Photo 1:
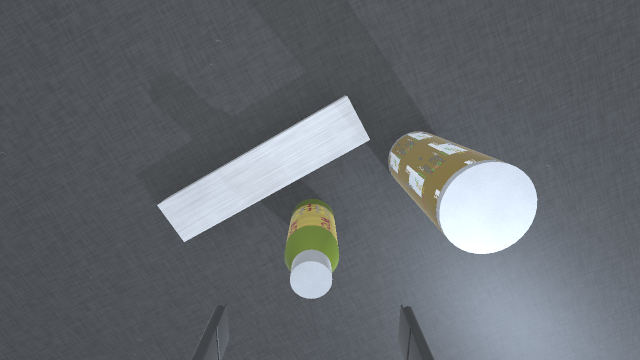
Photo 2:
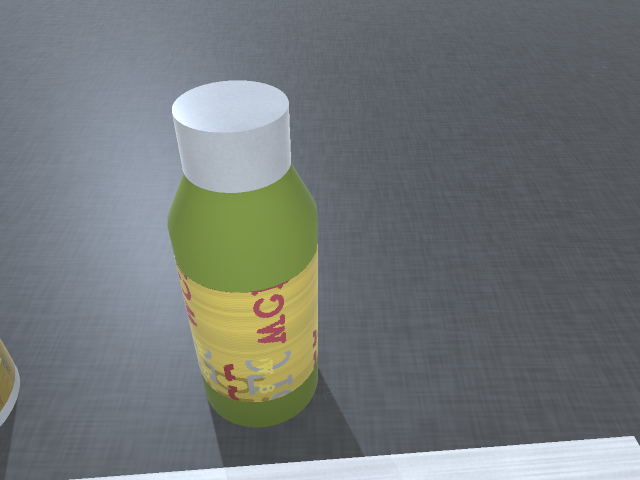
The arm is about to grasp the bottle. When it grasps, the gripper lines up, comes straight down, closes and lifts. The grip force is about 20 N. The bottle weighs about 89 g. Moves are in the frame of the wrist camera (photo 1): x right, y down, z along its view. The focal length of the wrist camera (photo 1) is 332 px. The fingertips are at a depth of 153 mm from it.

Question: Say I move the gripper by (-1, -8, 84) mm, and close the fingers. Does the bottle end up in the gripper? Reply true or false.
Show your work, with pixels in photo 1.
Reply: Open fingertips: (259, 259) and (370, 260)
Their height above the table: 89 mm
Way in: clear.
The fingers overlap it by 19 mm from their tips.
Width at the pads: 28 mm
Once gripped, the pads press on it about 15° from head-on.
Weight: about 89 g
Center of mass: (312, 240), 4 mm horizontally from the middle of where it's gripped
The pads can hold that.
Answer: true

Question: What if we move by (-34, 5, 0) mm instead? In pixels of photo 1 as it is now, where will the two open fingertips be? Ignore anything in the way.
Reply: (155, 331) and (326, 332)

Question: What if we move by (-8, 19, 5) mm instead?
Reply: (214, 357) and (380, 357)

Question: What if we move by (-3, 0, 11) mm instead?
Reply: (227, 311) and (387, 312)
